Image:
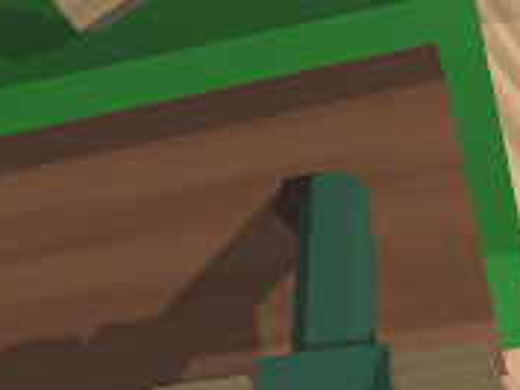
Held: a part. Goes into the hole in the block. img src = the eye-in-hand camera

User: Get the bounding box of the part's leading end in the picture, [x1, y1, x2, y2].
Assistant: [301, 170, 369, 223]
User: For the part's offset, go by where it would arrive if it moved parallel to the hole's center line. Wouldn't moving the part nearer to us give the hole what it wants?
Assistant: No
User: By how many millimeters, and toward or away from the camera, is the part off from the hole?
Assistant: 3.2 mm toward the camera.
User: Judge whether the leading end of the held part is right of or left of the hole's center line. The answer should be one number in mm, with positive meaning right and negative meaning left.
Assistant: +3.5
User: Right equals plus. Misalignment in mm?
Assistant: 3.5 mm
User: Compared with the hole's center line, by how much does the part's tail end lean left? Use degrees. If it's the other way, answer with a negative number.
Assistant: -1
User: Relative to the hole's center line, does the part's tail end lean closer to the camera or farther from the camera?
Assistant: Farther
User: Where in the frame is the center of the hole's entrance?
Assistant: x=308, y=204
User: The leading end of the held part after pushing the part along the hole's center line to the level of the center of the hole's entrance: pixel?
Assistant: x=335, y=183
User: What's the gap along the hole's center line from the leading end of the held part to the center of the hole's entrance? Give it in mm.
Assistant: 4.2 mm
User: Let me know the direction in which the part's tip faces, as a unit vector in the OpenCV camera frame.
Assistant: [-0.05, -0.43, 0.90]
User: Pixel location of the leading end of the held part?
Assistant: x=335, y=197
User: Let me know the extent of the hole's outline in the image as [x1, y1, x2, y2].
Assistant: [274, 173, 341, 234]
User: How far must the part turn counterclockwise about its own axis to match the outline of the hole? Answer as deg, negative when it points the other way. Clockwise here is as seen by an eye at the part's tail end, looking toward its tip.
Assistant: +5
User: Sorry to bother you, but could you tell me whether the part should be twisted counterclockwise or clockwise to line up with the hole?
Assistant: Counterclockwise
